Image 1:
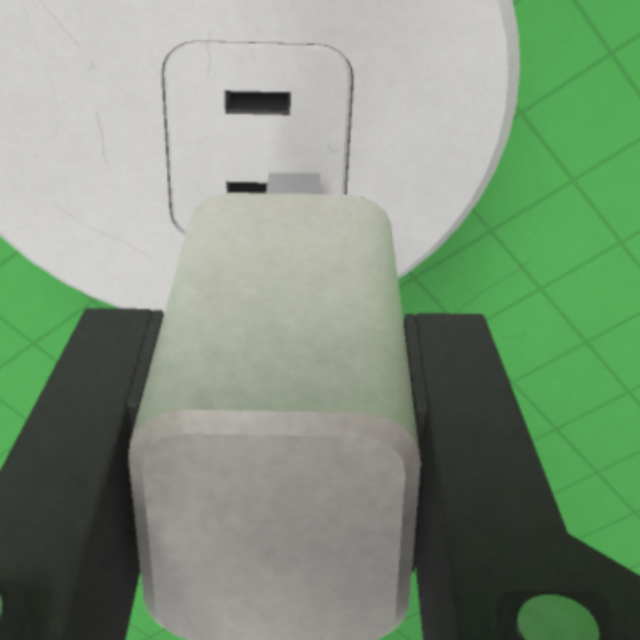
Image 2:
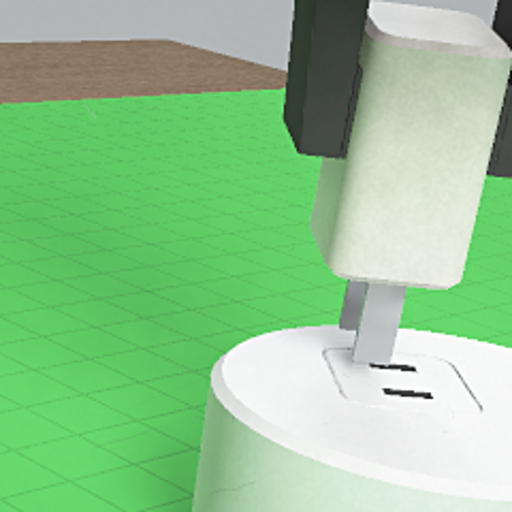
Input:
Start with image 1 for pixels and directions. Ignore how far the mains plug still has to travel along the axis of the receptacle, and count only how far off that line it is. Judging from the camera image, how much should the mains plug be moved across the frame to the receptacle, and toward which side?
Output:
5 mm toward the left
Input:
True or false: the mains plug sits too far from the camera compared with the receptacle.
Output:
True
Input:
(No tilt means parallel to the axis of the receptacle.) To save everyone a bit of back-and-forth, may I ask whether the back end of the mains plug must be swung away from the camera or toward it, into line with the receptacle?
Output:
Away
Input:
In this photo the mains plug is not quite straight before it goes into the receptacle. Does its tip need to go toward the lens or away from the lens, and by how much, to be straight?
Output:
Toward the lens, 6°
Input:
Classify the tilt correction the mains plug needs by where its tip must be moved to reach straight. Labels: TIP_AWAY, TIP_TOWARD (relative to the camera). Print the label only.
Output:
TIP_TOWARD
